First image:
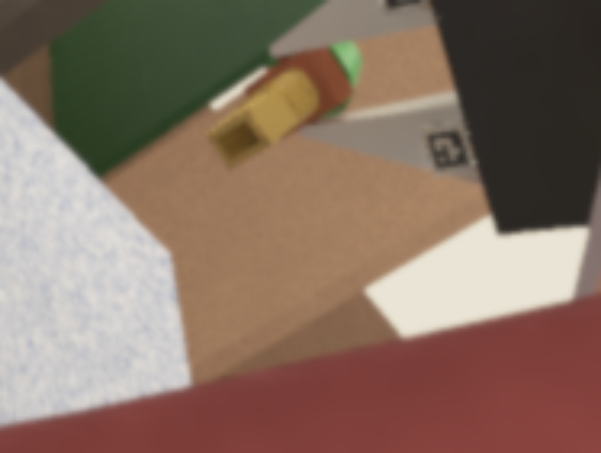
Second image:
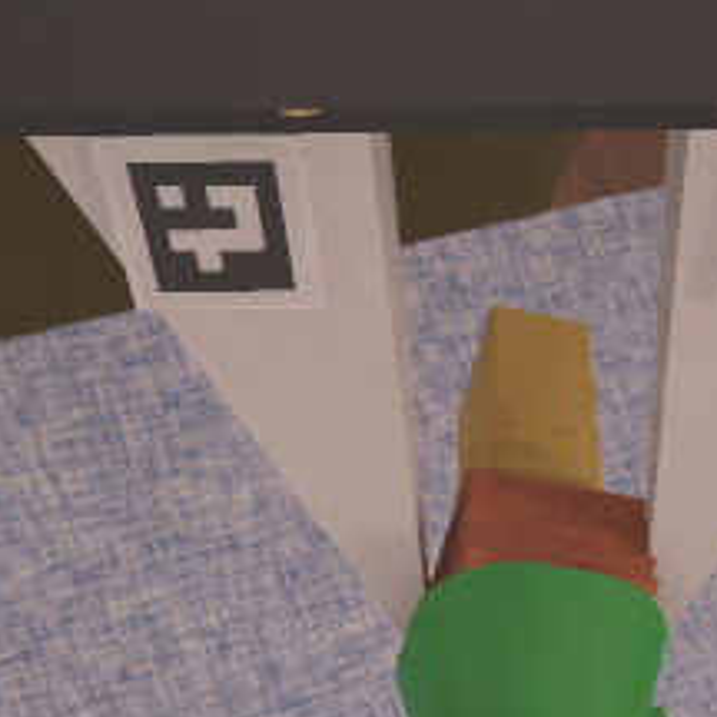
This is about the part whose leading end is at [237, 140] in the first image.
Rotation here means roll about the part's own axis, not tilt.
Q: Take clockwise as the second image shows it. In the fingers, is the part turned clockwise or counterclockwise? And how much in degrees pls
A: 16 degrees clockwise
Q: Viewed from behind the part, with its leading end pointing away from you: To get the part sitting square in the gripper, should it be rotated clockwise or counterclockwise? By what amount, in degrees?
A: 16 degrees counterclockwise
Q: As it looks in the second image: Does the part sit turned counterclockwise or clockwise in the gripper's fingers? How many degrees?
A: 16 degrees clockwise
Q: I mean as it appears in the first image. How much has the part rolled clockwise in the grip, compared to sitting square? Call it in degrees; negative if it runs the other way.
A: -16
